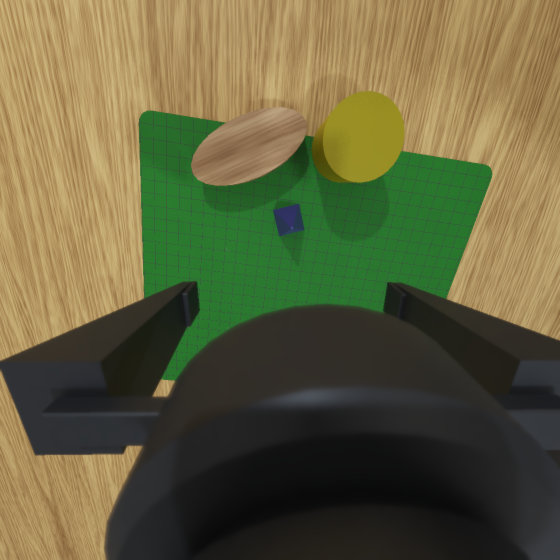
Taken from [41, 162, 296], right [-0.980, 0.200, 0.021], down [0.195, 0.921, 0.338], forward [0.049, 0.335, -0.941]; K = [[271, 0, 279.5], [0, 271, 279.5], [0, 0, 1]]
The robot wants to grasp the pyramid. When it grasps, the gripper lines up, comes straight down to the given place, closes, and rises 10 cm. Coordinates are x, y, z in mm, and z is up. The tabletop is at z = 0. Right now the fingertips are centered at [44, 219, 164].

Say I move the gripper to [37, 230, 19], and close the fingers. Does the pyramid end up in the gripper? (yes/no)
no

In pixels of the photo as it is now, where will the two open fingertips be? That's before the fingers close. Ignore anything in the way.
[244, 248] and [338, 249]

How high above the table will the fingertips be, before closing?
19 mm

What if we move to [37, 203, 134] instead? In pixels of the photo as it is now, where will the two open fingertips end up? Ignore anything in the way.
[215, 250] and [375, 251]

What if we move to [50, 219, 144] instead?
[197, 284] and [361, 285]
